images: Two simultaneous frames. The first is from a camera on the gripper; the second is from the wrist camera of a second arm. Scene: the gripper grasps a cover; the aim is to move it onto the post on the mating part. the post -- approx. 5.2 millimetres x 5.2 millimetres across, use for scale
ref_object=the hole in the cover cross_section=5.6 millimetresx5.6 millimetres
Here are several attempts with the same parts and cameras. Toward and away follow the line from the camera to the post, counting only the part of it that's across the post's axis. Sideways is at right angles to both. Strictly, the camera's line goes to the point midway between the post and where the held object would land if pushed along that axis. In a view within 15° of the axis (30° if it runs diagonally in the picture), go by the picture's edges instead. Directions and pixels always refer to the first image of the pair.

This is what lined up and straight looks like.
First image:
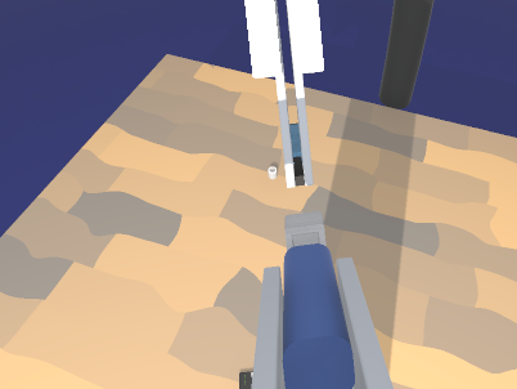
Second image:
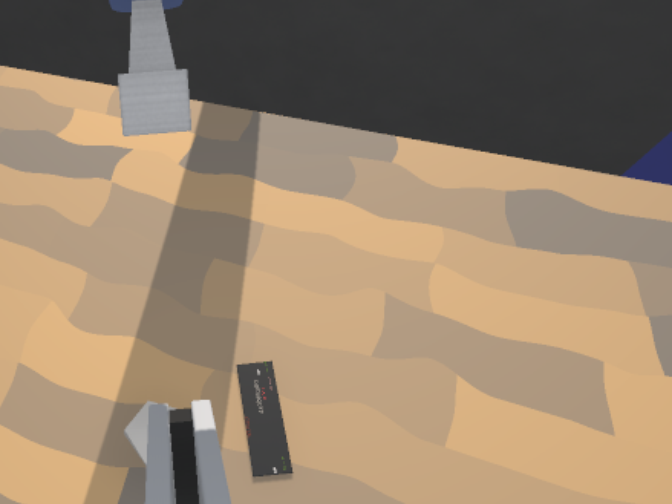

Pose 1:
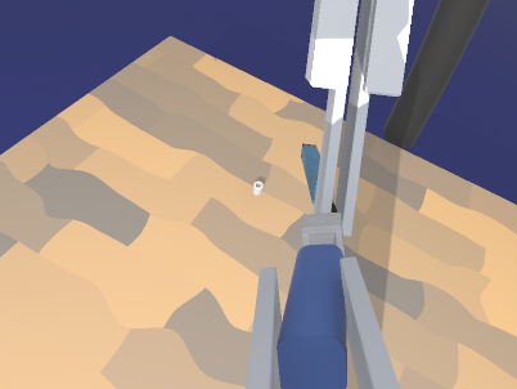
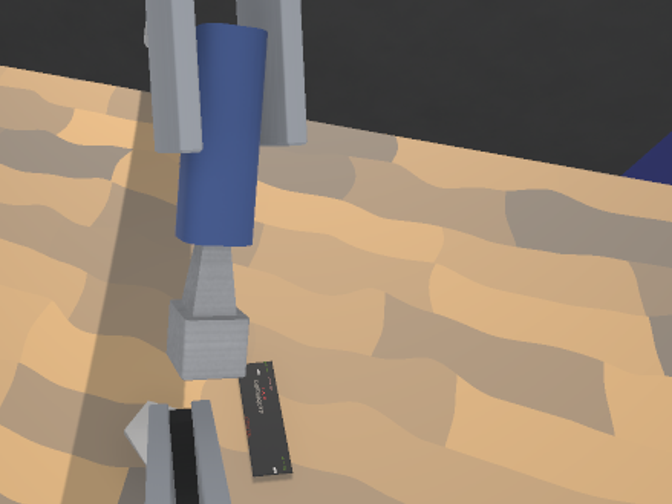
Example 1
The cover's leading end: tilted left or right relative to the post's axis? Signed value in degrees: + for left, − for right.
-9

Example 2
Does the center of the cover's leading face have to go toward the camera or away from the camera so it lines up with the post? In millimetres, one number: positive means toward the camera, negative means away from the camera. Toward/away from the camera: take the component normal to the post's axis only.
-5

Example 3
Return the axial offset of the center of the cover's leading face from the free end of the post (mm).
13 mm

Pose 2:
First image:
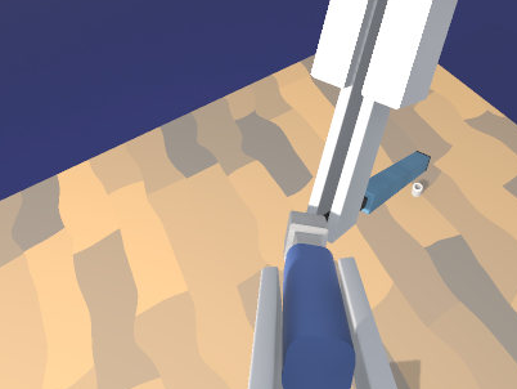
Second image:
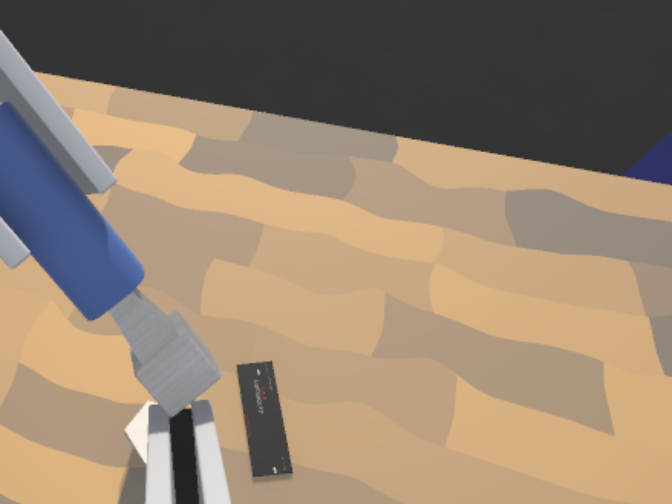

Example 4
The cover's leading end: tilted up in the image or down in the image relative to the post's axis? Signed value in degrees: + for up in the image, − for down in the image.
21

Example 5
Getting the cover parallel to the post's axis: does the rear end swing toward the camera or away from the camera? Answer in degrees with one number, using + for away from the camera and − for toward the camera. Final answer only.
26

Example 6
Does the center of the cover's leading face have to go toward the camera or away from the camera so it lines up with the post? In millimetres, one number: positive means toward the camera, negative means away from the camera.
2

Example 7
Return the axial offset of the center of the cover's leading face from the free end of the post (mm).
8 mm

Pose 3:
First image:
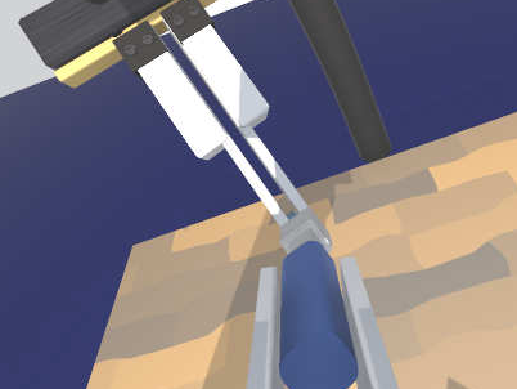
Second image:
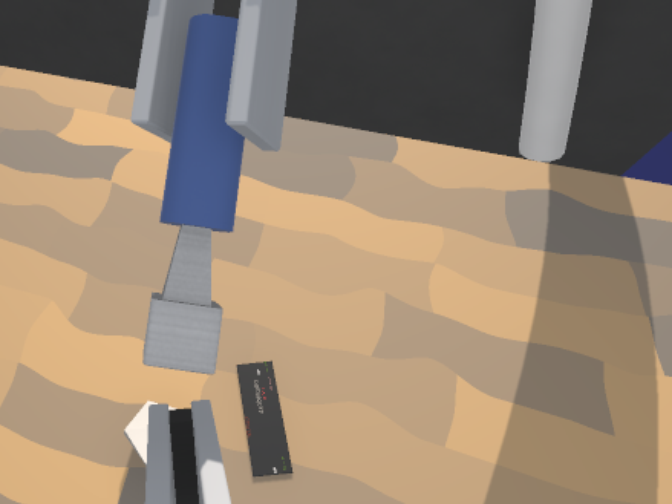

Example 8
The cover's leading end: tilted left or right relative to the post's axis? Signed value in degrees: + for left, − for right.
-3

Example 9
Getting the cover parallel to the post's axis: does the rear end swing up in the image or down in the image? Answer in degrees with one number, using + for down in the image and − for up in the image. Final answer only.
-18

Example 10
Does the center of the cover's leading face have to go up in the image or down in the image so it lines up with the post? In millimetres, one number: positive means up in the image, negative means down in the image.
-8

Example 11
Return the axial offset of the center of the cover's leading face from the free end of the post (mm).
17 mm

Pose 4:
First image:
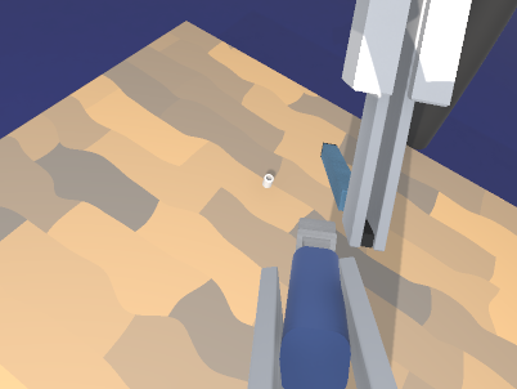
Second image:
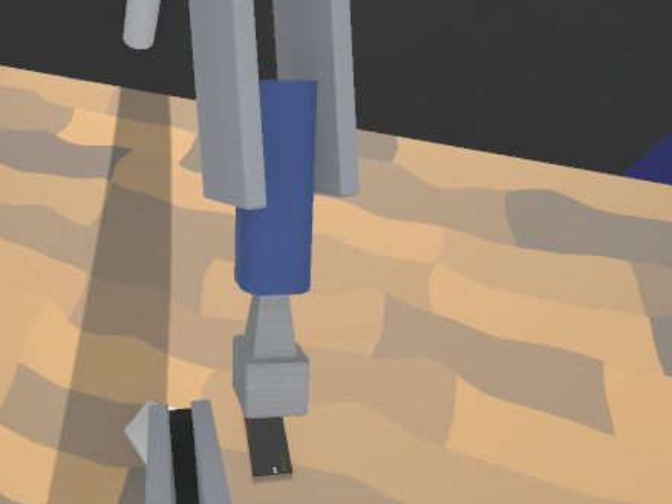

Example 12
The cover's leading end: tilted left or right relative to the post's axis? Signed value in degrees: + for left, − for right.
-3

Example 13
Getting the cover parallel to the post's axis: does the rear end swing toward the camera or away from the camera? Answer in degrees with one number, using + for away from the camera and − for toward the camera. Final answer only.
4

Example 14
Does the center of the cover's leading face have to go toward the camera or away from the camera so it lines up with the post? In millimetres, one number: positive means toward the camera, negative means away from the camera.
-8

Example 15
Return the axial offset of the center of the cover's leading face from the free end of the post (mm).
1 mm

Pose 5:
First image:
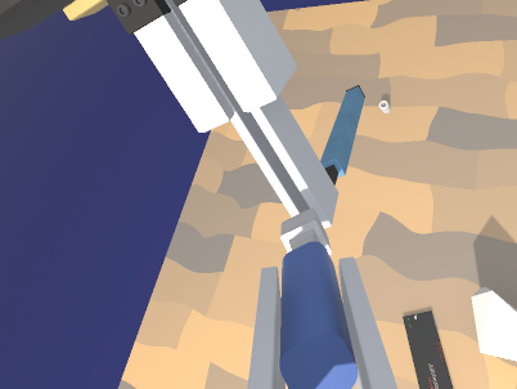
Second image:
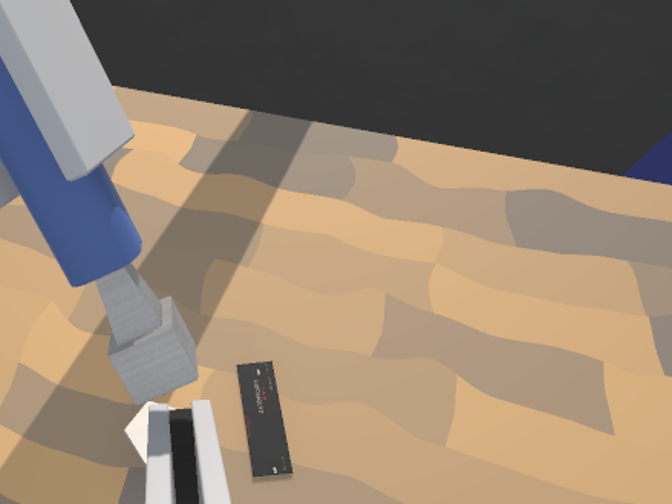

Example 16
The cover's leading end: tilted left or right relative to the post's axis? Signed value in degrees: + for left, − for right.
10

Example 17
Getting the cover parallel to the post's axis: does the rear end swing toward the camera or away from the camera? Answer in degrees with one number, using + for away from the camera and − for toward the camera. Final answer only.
20

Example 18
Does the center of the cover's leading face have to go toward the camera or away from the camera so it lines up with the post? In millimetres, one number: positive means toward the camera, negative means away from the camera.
-6

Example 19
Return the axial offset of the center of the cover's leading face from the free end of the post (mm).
14 mm
